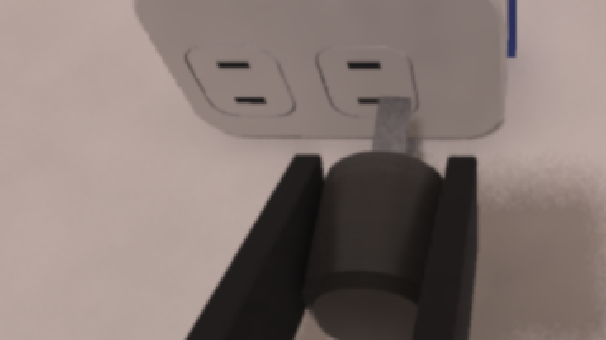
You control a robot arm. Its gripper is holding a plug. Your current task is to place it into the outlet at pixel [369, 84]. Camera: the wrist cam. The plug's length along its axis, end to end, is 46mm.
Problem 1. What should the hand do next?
Swing the plug's rear end 6.1° farther from the camera, pivoting on its tip. Move the plug 7.4 mm left and 7.3 mm farther from the camera. Then push it straight in.

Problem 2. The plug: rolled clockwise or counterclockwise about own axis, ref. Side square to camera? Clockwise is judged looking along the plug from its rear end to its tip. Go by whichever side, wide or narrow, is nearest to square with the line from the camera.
Counterclockwise
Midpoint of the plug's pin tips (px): [399, 119]
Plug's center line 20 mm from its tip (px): [388, 197]
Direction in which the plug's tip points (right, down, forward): [0.06, -0.82, 0.57]
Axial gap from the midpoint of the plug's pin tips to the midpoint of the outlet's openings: 13.4 mm
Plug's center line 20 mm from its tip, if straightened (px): [390, 204]
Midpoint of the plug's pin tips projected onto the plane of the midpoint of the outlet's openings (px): [405, 68]
